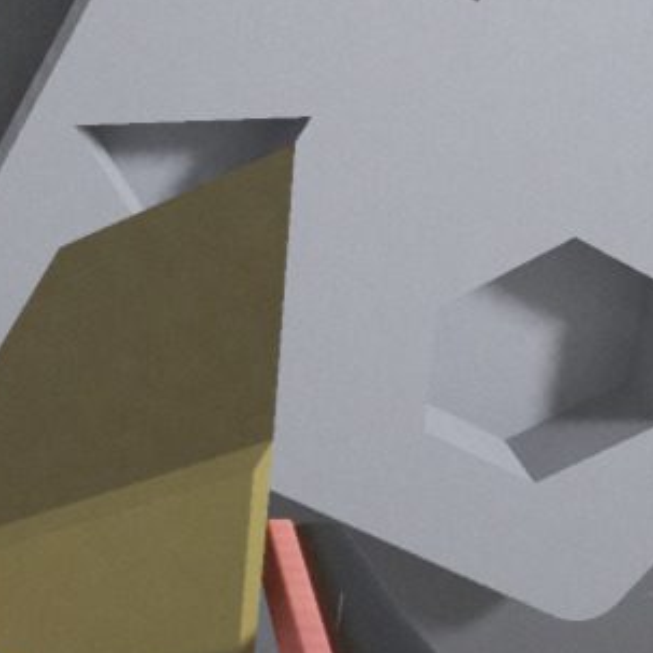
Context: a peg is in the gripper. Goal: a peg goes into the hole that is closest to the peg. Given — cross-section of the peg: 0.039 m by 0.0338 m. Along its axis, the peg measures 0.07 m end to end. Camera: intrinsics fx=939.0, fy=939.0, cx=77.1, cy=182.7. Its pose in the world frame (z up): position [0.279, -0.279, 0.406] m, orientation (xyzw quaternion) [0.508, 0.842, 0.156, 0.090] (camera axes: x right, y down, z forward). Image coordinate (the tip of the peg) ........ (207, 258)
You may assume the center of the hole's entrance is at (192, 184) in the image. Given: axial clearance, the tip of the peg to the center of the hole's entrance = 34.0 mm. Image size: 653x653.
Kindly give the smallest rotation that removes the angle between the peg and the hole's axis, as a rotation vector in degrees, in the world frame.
[-12, -7, 0]
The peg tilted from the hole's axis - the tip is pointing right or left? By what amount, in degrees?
Right, 13°
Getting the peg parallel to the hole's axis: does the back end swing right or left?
Right
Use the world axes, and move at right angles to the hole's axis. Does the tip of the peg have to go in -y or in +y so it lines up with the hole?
+y
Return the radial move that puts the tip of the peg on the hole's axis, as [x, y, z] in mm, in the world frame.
[0.1, 2.3, 0.0]
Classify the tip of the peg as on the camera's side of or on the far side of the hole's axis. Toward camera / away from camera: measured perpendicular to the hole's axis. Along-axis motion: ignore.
Camera's side
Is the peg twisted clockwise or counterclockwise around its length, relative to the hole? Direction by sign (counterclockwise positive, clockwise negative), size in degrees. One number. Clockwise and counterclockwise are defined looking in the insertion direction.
+28
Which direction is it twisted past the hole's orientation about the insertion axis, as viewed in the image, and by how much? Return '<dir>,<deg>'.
counterclockwise,28
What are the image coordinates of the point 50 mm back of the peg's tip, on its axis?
(154, 470)
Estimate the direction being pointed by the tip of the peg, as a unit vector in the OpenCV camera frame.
[0.23, -0.35, 0.91]
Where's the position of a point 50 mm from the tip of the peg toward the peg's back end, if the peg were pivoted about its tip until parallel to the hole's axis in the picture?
(275, 475)
